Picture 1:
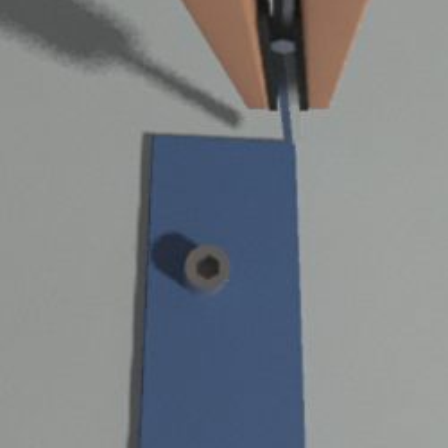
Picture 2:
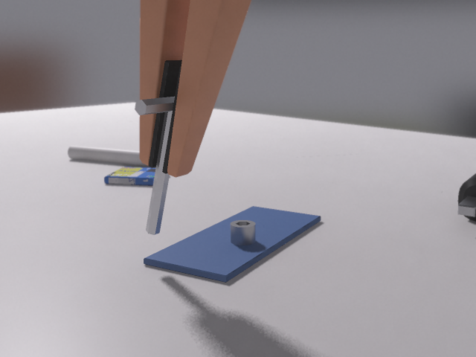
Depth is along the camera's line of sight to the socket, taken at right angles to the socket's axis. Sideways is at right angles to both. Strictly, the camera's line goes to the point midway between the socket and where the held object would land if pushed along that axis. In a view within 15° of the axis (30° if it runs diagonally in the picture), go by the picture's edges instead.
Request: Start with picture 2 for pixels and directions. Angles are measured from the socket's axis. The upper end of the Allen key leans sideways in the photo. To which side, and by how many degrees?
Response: Right, 11°

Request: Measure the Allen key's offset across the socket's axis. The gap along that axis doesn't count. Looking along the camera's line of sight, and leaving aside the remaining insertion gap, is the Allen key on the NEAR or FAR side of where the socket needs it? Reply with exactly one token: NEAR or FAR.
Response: NEAR

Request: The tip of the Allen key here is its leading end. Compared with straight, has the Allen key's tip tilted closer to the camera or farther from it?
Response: Farther from the camera.

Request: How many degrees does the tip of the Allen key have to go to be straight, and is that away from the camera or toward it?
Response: 7°, toward the camera

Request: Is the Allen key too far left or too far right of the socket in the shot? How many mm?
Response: Left, 31.0 mm
